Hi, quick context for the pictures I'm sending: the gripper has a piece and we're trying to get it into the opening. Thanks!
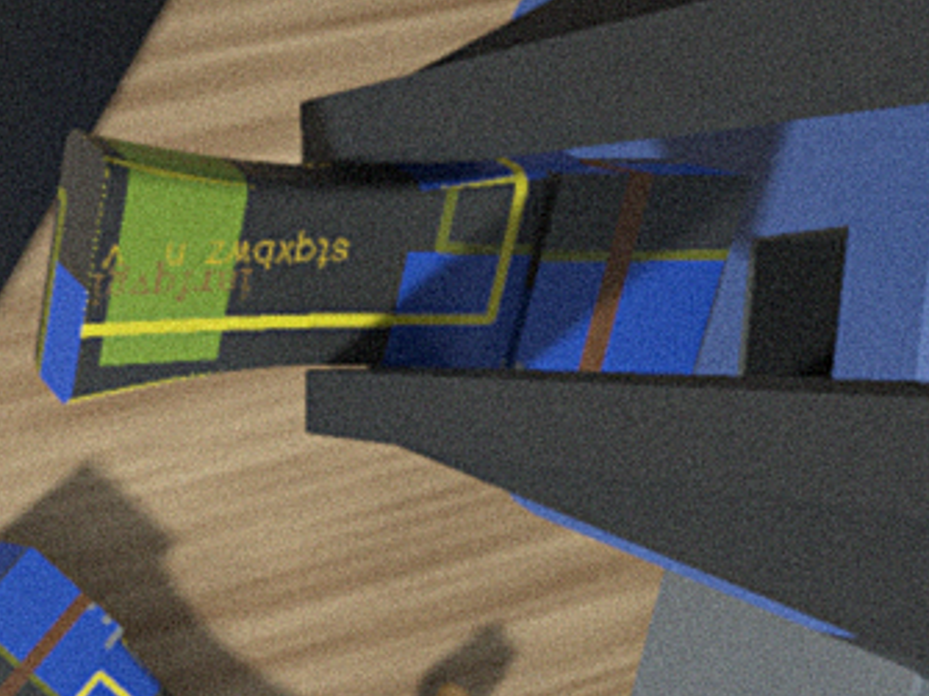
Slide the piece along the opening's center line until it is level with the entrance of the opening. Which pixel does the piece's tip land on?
(802, 261)
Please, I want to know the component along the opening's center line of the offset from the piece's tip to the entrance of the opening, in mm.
11.8
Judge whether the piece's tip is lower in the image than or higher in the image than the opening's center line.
Higher
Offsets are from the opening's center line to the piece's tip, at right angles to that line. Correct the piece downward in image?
Yes
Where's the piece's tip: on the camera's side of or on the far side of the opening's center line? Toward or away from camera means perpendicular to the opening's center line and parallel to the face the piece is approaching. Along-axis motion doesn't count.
Camera's side
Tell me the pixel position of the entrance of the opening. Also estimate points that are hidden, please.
(787, 336)
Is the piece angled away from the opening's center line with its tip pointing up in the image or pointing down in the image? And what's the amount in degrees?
0°
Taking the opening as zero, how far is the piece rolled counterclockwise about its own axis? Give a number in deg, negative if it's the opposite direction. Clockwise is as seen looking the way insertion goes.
-15
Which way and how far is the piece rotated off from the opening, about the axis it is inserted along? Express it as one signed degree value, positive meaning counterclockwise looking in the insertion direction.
-15°
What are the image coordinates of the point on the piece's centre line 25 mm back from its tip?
(409, 264)
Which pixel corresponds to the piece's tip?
(684, 262)
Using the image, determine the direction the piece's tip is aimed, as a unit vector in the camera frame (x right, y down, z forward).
[0.93, -0.02, 0.38]
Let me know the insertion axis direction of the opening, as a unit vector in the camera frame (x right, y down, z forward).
[0.93, -0.02, 0.38]
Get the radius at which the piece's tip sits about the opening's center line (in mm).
6.3
